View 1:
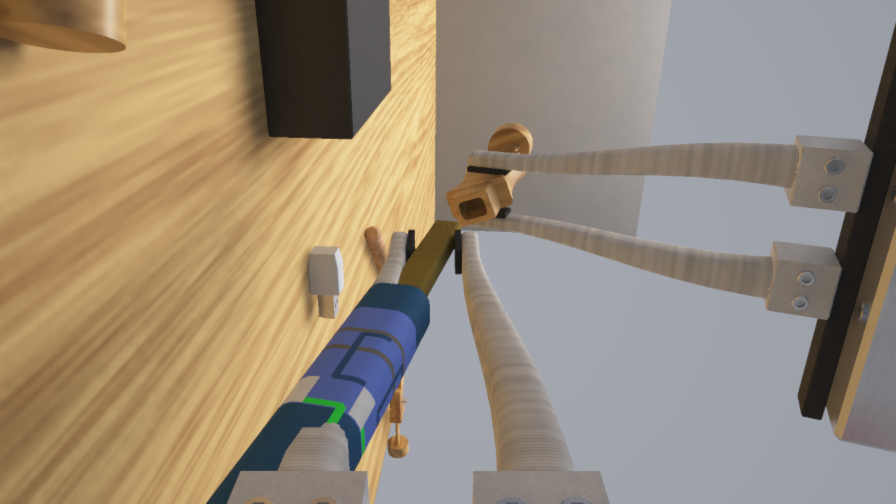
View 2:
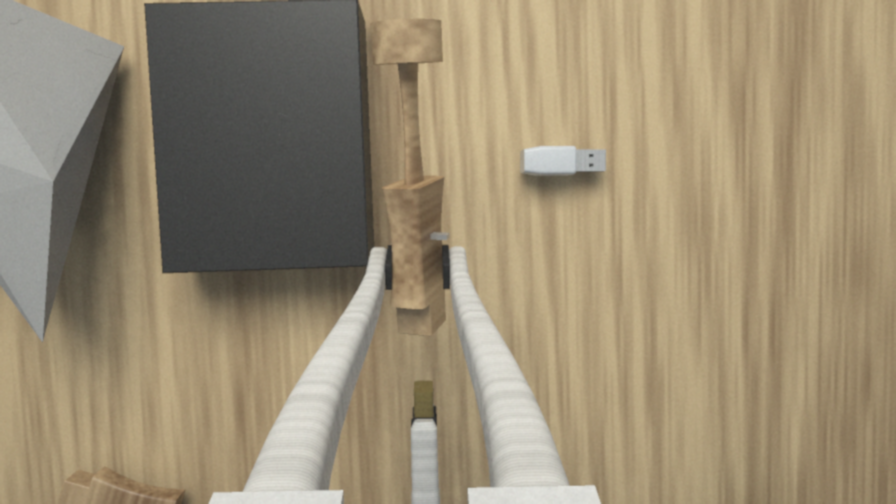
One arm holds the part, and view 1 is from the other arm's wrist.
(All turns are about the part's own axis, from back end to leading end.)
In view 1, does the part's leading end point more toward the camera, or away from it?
toward
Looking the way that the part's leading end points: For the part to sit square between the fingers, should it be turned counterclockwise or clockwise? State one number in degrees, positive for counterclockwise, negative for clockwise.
21
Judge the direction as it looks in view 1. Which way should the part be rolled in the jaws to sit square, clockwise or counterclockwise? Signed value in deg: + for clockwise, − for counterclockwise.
21
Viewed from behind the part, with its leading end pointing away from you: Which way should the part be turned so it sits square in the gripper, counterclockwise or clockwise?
counterclockwise
